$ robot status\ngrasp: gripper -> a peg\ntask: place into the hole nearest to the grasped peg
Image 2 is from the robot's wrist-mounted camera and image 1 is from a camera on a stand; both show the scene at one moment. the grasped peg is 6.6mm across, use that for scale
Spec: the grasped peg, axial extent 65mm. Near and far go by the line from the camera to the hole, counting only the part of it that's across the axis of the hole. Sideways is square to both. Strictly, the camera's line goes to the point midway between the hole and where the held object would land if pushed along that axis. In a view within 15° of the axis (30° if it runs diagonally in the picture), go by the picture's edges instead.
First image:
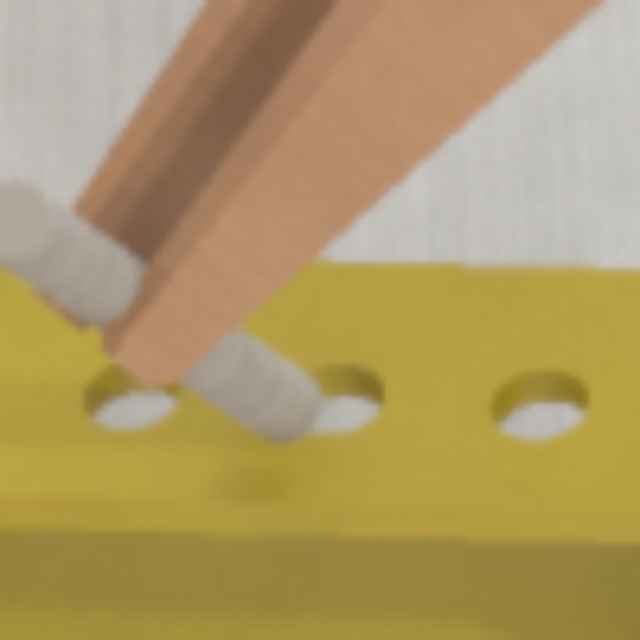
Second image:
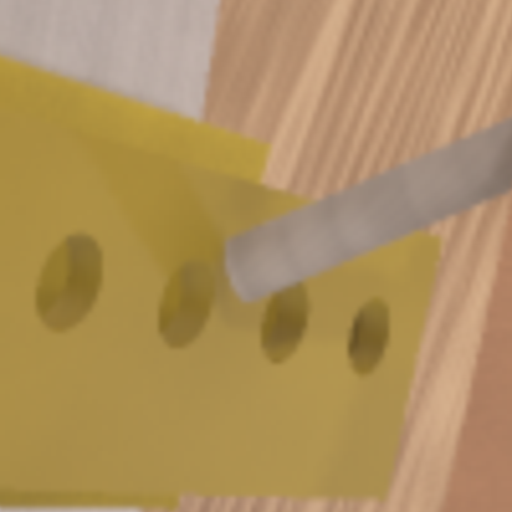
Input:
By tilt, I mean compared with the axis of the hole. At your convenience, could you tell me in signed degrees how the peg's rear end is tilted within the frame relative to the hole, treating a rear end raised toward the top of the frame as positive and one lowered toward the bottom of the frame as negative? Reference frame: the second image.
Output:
+31.5°

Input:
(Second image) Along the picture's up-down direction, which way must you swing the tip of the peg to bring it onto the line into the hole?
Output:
Upward

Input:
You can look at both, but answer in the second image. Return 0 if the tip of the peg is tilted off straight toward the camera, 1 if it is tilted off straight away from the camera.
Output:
0

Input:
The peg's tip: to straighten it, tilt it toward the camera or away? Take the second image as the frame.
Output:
Away, by 8.8°.

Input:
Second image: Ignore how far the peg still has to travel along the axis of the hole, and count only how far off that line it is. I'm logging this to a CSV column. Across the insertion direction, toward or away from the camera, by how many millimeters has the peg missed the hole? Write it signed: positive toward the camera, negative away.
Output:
-3.2

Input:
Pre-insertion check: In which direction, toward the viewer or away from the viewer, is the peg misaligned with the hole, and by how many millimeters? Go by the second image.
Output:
Away from the viewer, 3.2 mm
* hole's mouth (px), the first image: (335, 398)
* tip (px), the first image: (286, 406)
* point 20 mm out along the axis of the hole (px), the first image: (307, 235)
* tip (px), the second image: (240, 270)
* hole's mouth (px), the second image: (187, 303)
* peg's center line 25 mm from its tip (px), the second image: (462, 174)
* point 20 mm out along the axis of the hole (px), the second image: (354, 340)
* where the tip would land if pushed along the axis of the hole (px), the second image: (217, 265)
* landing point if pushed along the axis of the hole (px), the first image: (290, 430)

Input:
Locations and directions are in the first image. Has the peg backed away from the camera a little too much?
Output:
No

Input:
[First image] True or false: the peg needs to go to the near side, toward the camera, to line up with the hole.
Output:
False

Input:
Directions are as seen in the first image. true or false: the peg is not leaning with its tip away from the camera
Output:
false
